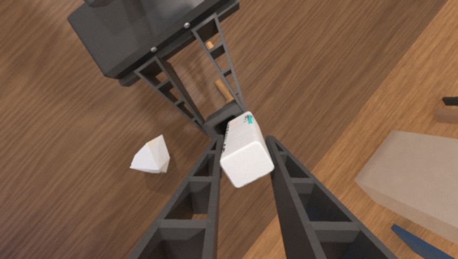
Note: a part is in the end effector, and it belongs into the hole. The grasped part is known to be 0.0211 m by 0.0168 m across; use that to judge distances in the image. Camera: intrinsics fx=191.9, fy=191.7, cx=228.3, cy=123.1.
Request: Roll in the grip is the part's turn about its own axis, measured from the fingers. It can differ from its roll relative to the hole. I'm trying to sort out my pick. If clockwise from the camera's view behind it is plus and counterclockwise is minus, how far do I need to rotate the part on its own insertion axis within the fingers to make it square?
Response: 32°
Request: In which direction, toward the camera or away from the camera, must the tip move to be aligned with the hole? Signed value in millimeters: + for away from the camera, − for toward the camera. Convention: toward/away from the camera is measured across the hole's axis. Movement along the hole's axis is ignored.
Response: +5
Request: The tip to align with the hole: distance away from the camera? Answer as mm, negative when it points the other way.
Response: +5
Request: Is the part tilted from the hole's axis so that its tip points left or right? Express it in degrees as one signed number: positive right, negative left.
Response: +3
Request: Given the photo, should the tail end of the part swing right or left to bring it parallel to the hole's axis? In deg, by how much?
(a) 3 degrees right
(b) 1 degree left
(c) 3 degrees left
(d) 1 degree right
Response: a
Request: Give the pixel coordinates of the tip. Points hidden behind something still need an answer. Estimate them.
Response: (243, 125)
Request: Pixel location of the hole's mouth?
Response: (228, 129)
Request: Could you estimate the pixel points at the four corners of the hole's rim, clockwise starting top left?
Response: (212, 127), (233, 114), (244, 131), (223, 143)
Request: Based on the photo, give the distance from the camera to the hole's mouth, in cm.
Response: 16.5 cm
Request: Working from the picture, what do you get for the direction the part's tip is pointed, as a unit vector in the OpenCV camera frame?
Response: [0.05, -0.25, 0.97]
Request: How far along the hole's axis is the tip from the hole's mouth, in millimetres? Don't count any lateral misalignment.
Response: Unclear at this size: about 1 to 19 mm. A closer look would help.
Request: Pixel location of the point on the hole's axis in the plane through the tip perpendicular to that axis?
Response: (228, 132)
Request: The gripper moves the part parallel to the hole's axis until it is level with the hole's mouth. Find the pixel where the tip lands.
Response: (242, 122)
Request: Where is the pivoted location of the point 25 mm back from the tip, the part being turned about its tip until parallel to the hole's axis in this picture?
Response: (246, 134)
